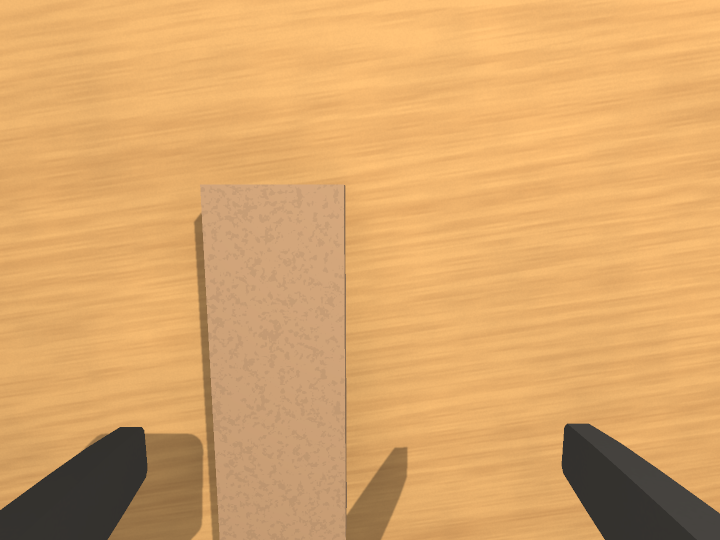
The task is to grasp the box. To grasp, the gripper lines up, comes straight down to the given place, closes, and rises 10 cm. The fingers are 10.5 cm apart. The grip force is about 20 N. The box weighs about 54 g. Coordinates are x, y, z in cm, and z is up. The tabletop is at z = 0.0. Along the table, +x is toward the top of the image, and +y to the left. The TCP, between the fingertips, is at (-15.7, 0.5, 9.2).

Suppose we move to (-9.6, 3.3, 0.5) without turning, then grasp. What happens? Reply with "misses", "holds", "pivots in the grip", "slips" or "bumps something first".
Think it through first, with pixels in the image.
Open fingertips: (158, 197) and (414, 196)
Their height above the table: 0.5 cm
Way in: clear.
The fingers overlap it by 2.3 cm from their tips.
Width at the pads: 5.1 cm
Once gripped, the pads press on it head-on.
Weight: about 54 g
Center of mass: (283, 365), 7.2 cm horizontally from the middle of where it's gripped
The pads can hold that.
Answer: holds

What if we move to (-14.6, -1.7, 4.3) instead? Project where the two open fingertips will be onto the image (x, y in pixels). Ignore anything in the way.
(265, 344) and (564, 342)
